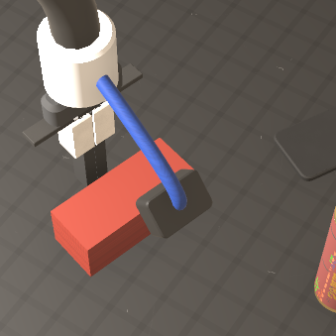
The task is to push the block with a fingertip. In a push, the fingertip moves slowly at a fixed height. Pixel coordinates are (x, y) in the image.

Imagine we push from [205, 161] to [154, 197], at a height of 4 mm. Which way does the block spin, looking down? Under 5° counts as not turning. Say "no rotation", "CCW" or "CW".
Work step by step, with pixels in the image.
In the image, it goes mostly left.
The center of mass is at [125, 206]. Projected to the push's height, it's at [126, 217].
The push's line passes through the center of mass.
Pushing left, through the center of mass, slides it with almost no turn.
Answer: no rotation
